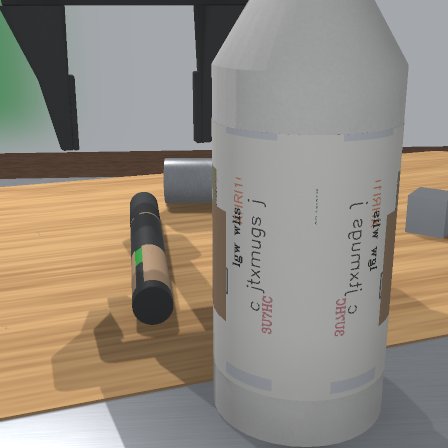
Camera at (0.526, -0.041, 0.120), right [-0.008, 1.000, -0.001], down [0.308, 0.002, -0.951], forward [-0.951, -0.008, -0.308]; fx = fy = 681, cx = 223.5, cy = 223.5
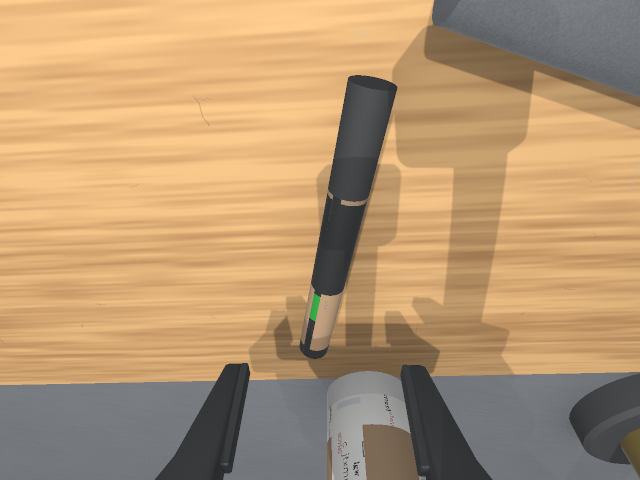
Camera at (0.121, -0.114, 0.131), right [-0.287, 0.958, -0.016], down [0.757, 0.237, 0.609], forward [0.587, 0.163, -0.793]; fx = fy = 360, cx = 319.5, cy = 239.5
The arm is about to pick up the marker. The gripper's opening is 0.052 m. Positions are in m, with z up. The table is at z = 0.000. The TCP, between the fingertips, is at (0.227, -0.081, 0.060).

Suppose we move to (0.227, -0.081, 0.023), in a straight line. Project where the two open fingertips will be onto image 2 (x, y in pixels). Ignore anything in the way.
(264, 291) and (386, 291)

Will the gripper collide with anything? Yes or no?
No

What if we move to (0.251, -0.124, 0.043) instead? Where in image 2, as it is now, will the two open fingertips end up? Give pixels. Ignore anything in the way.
(140, 344) and (269, 346)

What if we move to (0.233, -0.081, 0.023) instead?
(261, 301) and (380, 302)

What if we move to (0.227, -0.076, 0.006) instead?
(280, 266) and (392, 267)

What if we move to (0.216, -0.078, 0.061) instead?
(264, 353) and (424, 354)

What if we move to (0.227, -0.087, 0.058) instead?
(234, 359) and (385, 361)

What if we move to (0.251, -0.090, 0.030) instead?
(231, 334) and (347, 335)

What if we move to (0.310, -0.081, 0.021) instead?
(236, 386) and (328, 387)
